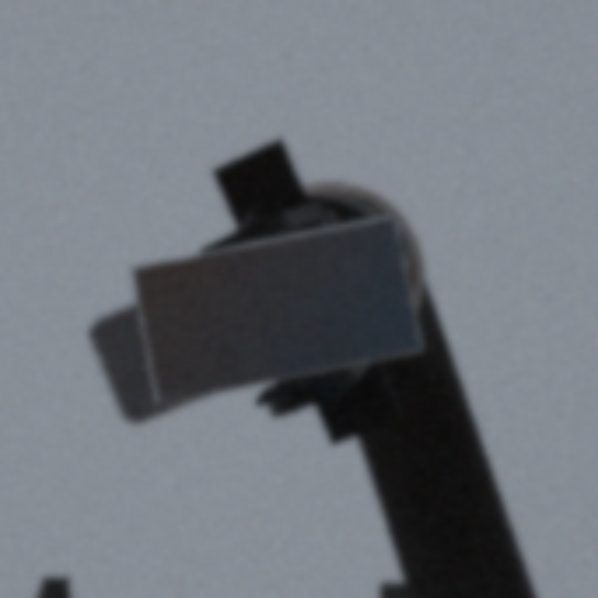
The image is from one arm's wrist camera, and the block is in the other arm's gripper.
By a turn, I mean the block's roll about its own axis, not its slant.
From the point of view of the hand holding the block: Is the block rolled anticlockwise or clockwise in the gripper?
Anticlockwise
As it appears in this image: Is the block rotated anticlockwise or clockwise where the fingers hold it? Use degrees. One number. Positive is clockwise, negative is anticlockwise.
12
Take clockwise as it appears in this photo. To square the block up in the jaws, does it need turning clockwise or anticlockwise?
Anticlockwise
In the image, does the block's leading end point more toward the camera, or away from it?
Toward
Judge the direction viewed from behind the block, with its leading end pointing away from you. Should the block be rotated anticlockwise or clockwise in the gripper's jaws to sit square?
Clockwise
